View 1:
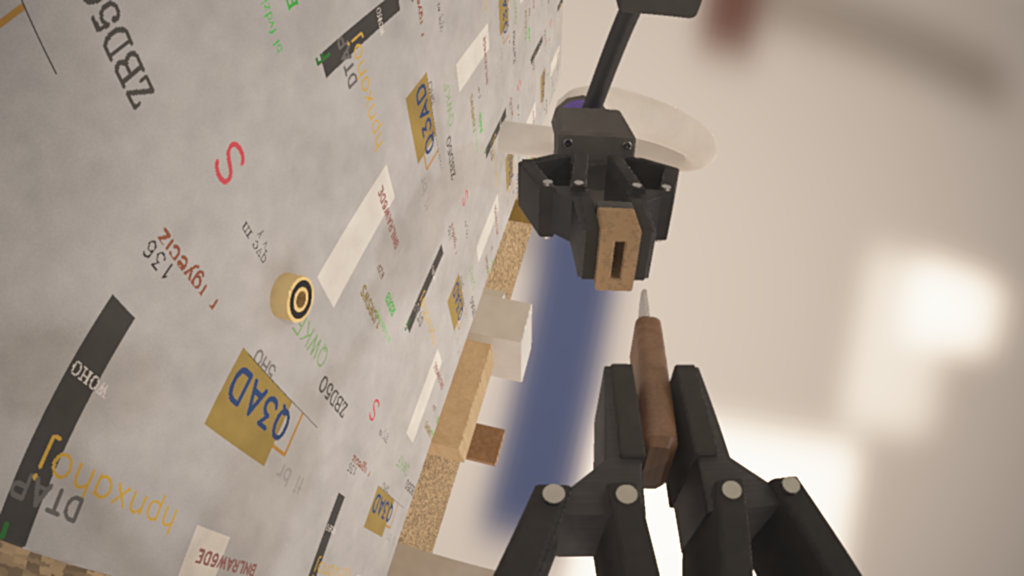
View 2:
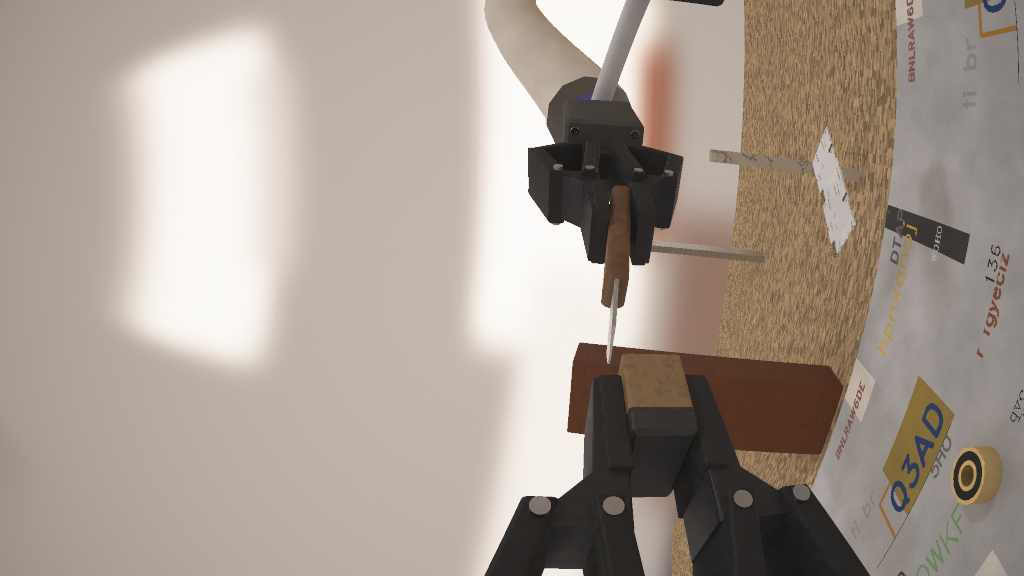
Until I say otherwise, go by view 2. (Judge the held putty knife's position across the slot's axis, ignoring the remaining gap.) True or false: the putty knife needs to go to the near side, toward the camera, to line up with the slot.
True

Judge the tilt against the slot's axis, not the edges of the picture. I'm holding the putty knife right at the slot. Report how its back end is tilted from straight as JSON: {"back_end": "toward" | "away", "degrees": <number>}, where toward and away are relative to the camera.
{"back_end": "toward", "degrees": 8}

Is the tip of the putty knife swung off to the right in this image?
No.

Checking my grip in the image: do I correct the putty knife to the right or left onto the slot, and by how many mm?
Right, 8.7 mm

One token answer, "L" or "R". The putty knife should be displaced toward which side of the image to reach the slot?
R
